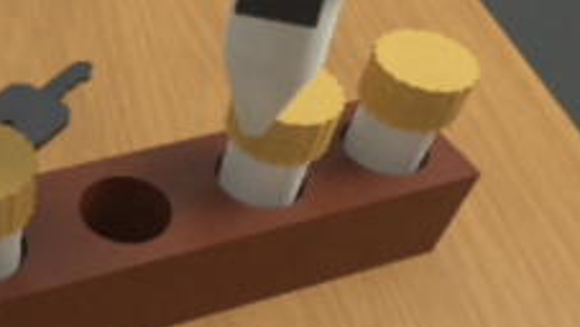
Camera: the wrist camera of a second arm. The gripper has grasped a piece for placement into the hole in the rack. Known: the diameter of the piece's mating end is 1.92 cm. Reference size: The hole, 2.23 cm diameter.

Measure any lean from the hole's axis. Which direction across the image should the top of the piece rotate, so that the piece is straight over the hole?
Right
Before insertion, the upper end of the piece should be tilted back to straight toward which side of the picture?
Right
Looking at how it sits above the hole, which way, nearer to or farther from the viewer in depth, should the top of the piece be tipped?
Toward the viewer
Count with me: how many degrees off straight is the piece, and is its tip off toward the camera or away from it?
8 degrees, toward the camera.
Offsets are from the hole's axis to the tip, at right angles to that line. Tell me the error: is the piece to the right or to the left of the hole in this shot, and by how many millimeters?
To the right, 22.3 millimeters
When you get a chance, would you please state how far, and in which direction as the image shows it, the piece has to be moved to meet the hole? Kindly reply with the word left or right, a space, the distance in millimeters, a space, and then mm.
left 22.3 mm
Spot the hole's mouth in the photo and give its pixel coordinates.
[125, 208]
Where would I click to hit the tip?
[251, 130]
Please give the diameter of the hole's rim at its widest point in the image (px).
94 px
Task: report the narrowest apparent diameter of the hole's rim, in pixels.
67 px
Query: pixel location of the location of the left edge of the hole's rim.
[79, 197]
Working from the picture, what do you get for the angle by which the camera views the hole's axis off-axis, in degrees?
44 degrees
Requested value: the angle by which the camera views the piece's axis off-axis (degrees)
59 degrees
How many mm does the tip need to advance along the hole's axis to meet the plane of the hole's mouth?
30.6 mm
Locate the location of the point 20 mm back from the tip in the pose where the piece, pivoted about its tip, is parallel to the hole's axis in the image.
[278, 49]
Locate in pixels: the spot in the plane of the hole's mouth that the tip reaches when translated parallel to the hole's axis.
[219, 229]
